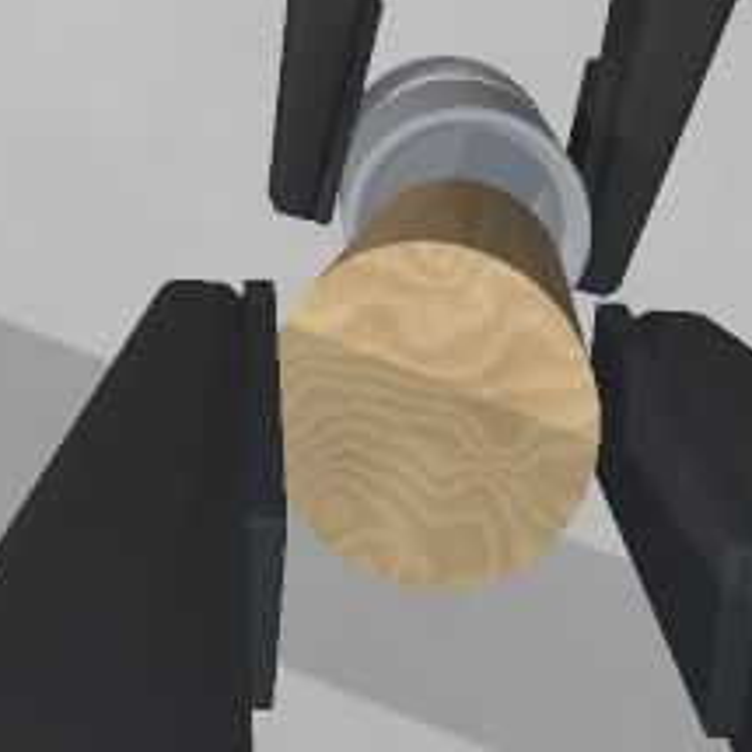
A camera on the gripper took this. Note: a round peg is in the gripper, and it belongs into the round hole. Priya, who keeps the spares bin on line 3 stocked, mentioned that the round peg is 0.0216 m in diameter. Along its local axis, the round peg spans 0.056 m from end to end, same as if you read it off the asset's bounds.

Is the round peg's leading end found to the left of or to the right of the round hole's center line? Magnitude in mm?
Left, 3.0 mm
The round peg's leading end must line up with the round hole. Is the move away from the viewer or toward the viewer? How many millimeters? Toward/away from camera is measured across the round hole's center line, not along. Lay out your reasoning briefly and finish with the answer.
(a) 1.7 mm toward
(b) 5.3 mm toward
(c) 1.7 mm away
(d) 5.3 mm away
Tip at (456, 287), round hole at (467, 229)
Gap along the axis ≈ 30.2 mm
Pushed straight in, it lands at (430, 195)
Its miss has a component of 43.4 px toward the viewer
Scale that way ≈ 8.15 px/mm
Offset = 43.4 / 8.15 = 5.3 mm
Answer: d
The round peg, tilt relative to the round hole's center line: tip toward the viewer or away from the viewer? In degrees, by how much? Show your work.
Tip at (456, 287)
50 mm back along its center line: (432, 392)
If it were straight, that would be at (535, 559)
The difference has a component of 176.0 px toward the viewer
At about 14.21 px/mm, that's 176.0 / 14.21 = 12.4 mm
Its rear end leans asin(12.4 / 50) = 14° that way, so its tip points away from the viewer
Answer: Away, 14 degrees
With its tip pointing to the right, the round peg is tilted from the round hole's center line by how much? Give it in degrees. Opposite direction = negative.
+4
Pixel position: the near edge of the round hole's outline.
(438, 137)
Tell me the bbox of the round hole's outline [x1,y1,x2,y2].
[369, 133, 565, 324]
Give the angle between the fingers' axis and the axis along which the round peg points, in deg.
19 degrees
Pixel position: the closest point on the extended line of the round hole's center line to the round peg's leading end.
(501, 328)
